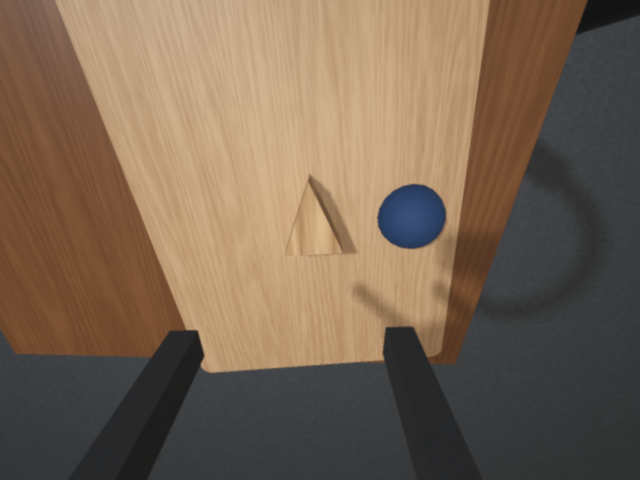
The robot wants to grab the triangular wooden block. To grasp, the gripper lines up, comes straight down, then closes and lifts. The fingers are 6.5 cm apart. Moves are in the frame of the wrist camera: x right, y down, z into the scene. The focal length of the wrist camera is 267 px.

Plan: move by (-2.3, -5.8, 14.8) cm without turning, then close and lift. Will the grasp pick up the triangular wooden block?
No.
